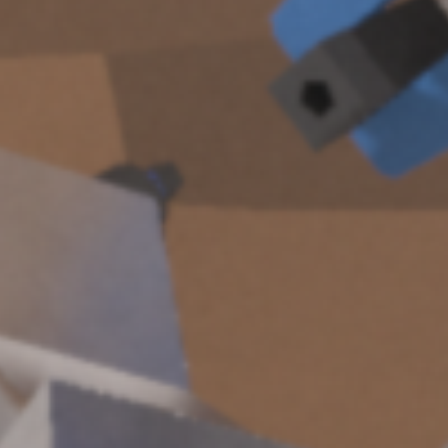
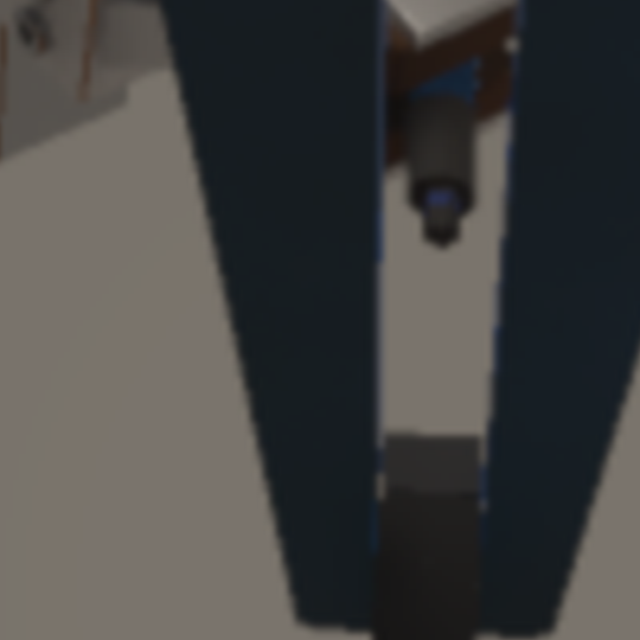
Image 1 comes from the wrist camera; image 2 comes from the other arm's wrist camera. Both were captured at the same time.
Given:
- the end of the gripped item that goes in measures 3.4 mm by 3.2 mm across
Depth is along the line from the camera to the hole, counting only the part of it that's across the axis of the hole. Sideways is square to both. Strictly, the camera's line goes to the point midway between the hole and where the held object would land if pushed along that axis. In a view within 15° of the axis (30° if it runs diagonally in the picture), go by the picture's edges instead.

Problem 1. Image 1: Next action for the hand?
Twist the gripped item 11° clockwise, as seen from its back end. Then guide it straight in.

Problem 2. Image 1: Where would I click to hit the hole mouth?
[316, 98]

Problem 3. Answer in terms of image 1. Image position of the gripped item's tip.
[168, 177]

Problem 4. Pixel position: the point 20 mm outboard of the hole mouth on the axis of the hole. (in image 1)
[205, 157]

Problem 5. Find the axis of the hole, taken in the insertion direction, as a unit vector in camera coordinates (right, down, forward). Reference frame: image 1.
[0.66, -0.30, 0.69]

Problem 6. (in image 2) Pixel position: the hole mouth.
[432, 463]

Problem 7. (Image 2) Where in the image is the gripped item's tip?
[441, 236]

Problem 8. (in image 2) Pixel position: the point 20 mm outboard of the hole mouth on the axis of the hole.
[439, 284]

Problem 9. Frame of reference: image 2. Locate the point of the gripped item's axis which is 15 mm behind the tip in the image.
[442, 122]

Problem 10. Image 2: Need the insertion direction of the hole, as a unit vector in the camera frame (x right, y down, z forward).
[-0.02, 0.83, -0.55]

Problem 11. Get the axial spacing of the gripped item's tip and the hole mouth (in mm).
25.8 mm

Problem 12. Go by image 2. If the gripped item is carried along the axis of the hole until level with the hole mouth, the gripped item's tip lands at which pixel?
[432, 463]

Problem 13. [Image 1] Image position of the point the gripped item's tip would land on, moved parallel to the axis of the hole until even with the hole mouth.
[316, 98]
